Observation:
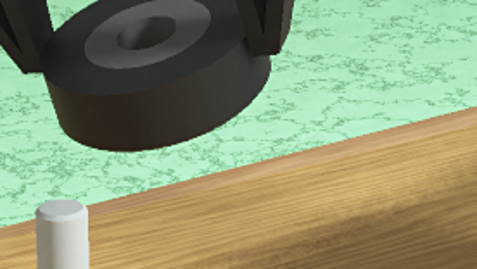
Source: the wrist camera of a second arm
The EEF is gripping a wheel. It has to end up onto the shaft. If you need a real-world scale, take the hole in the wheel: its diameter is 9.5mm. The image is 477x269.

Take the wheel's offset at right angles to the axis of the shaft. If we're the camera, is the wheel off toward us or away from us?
toward us

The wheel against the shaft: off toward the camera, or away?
toward the camera

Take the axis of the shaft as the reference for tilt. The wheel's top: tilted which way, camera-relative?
Toward the camera.

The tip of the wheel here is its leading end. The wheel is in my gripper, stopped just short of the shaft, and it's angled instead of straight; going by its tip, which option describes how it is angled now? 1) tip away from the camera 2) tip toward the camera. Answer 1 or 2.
1

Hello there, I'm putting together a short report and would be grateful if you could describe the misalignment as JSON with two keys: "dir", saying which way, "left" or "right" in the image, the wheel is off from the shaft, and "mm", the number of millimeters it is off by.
{"dir": "right", "mm": 16.7}

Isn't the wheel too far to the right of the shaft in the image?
Yes

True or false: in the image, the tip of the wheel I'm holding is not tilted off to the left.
True

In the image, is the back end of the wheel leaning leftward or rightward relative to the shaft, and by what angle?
Leftward, 13.4°

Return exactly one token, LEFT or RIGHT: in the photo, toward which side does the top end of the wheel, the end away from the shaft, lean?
LEFT
